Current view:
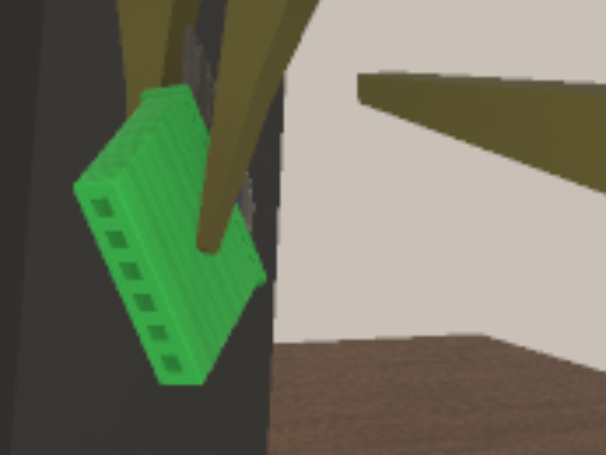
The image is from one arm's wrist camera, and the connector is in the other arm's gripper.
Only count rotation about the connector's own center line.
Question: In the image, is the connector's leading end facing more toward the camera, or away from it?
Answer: toward
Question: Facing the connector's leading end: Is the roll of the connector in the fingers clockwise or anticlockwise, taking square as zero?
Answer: anticlockwise
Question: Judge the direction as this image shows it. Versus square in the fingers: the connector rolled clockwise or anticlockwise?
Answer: anticlockwise
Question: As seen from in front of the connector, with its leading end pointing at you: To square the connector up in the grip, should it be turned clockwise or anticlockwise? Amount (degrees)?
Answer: 10° clockwise
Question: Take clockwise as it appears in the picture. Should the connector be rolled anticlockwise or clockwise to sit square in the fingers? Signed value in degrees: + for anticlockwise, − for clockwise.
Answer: -10
